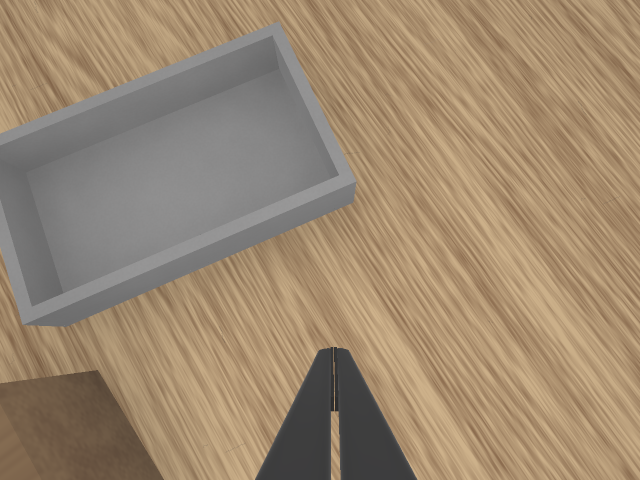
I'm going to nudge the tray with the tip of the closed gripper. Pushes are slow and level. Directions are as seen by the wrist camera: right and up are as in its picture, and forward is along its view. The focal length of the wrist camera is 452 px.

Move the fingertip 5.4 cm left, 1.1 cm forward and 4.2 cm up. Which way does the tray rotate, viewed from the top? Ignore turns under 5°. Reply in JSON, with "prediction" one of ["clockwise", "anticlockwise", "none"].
{"prediction": "clockwise"}

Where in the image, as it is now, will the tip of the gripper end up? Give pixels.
(166, 215)

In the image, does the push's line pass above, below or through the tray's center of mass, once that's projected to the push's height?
Below it
